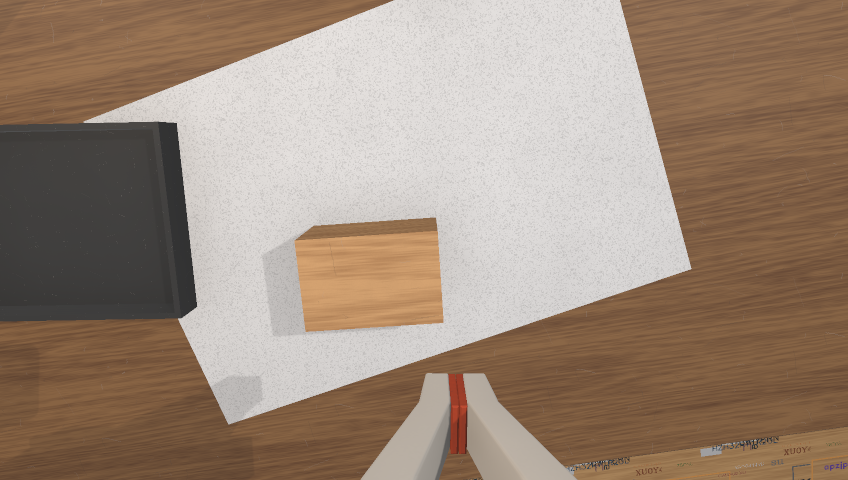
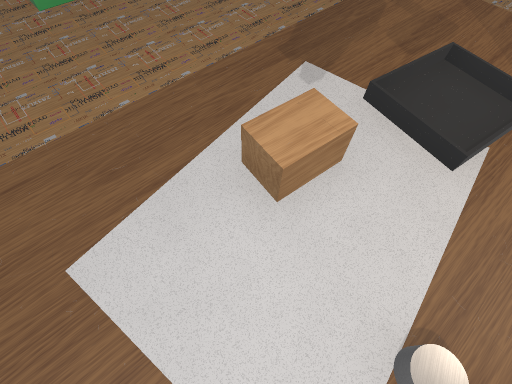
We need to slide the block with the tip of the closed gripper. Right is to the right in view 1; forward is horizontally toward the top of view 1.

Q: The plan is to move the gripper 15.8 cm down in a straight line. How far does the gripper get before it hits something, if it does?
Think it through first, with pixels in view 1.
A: Path of the gripper's tip: (455, 395) to (441, 271)
Height above the table: 19.8 cm to 4.0 cm
After 14.6 cm, a finger hits the block at (438, 265).
Answer: About 14.6 cm
